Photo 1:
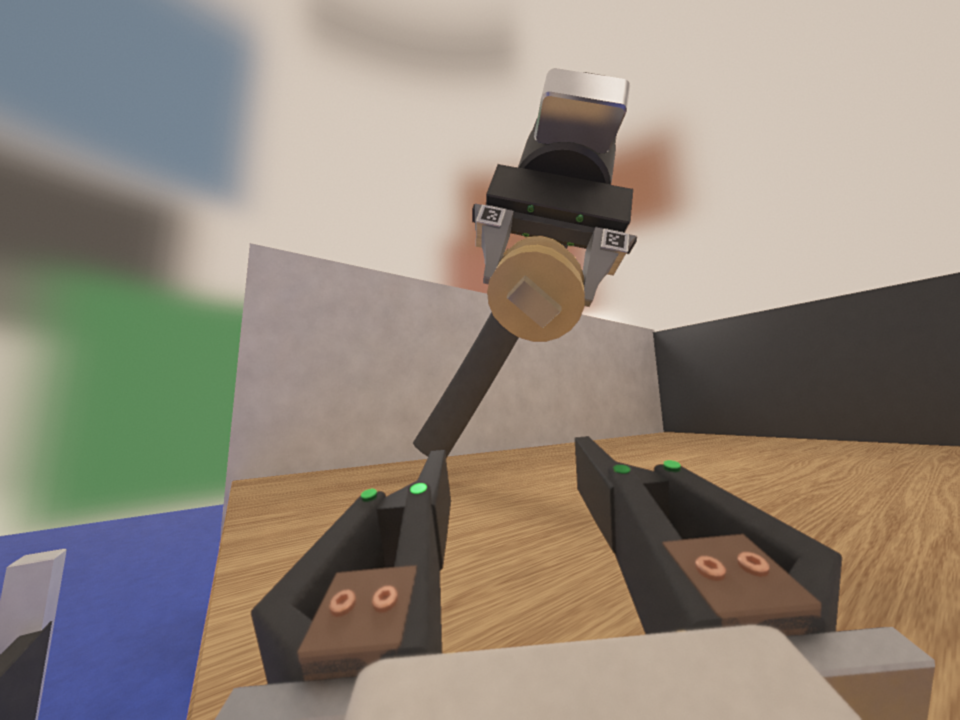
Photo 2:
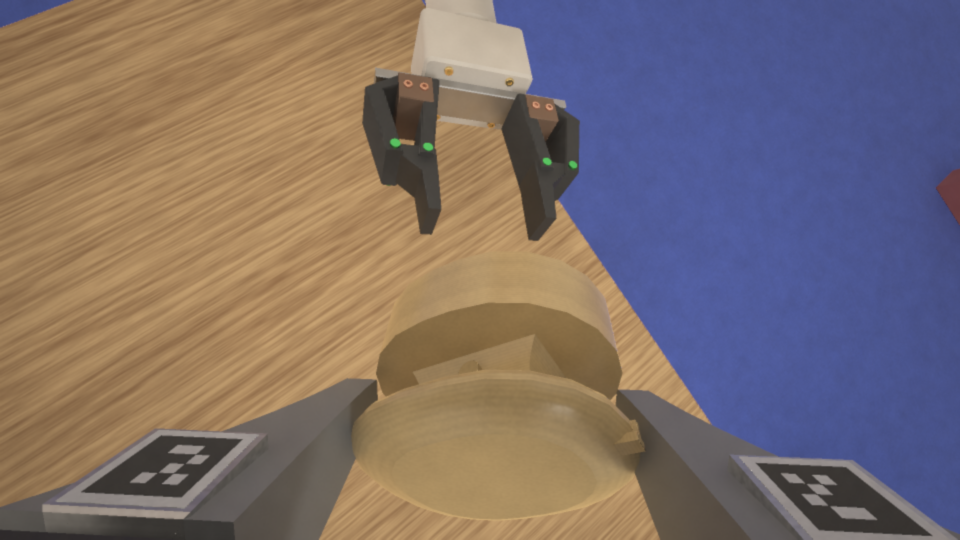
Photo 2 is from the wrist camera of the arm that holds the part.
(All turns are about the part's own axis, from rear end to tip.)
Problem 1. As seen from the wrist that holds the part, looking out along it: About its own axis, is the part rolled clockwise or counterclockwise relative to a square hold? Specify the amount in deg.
counterclockwise, 29°

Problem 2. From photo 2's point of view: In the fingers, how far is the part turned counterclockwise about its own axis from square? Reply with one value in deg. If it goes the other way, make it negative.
29
